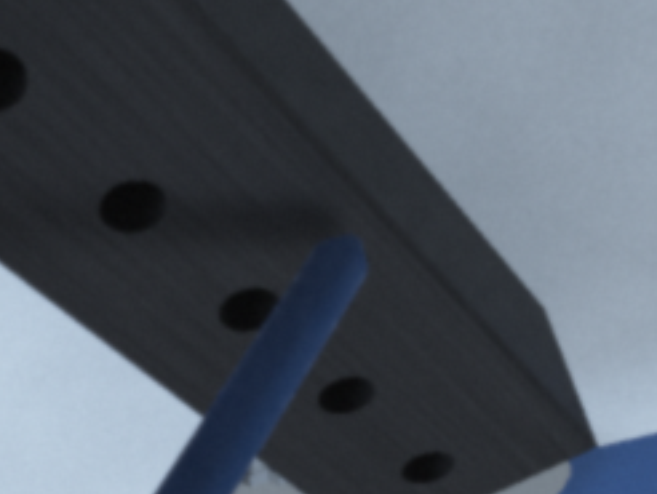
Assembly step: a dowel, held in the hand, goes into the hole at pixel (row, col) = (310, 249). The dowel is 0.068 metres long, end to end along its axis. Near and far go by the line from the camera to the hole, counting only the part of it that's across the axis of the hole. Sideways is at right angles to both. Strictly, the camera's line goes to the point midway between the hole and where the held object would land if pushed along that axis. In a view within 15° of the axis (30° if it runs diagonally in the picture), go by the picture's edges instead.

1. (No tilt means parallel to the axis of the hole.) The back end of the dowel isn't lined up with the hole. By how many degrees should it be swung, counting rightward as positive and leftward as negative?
+30°
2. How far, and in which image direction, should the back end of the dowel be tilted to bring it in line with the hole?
30° to the right
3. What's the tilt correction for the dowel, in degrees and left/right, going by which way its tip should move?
30° left
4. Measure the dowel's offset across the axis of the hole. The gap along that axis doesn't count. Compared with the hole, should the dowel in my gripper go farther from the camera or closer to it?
It should go farther from the camera.
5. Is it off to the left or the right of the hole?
right
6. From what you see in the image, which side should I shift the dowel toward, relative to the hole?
The left
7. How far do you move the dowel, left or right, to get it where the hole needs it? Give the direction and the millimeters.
10.0 mm left
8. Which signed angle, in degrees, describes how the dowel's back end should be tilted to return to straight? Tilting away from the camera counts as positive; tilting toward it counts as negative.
+13°
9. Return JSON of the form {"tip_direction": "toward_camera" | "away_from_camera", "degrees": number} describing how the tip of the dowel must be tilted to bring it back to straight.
{"tip_direction": "toward_camera", "degrees": 13}
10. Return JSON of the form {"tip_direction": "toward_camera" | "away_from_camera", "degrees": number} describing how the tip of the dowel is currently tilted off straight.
{"tip_direction": "away_from_camera", "degrees": 13}
